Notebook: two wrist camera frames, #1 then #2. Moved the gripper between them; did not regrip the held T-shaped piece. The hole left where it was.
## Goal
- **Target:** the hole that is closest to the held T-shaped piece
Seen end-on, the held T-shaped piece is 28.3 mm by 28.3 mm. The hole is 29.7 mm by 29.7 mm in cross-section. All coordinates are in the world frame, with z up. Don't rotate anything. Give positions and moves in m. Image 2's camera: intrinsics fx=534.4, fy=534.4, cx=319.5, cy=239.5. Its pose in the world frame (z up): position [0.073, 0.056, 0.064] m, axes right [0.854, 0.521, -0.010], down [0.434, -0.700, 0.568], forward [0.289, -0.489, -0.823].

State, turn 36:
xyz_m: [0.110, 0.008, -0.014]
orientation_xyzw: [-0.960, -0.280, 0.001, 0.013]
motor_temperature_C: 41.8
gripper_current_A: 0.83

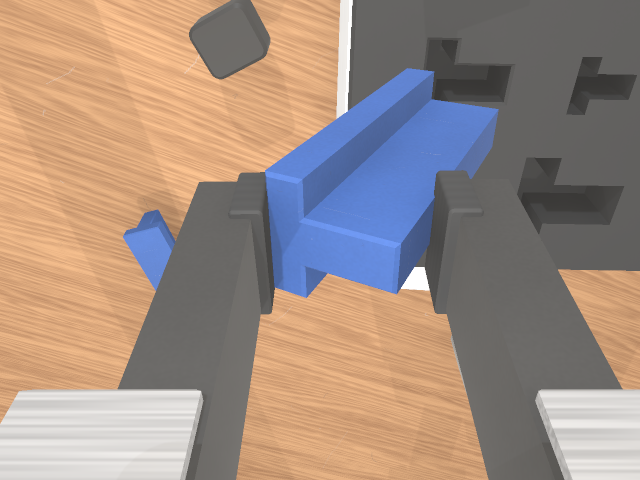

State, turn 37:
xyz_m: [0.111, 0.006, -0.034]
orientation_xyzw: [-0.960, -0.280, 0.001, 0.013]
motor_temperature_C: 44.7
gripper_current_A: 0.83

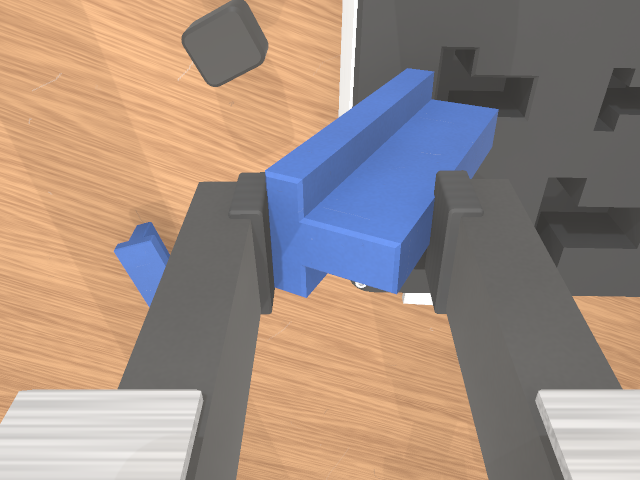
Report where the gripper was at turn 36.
[0.110, 0.008, -0.014]
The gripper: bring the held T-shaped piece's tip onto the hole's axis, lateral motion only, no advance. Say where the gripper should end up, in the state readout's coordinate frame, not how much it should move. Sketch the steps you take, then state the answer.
Now at [0.111, 0.006, -0.034]
Move by [0.010, 0.009, 0.000]
x: 0.111 + 0.010 = 0.121
y: 0.006 + 0.009 = 0.015
z: -0.034 + 0.000 = -0.034
Answer: [0.121, 0.015, -0.034]
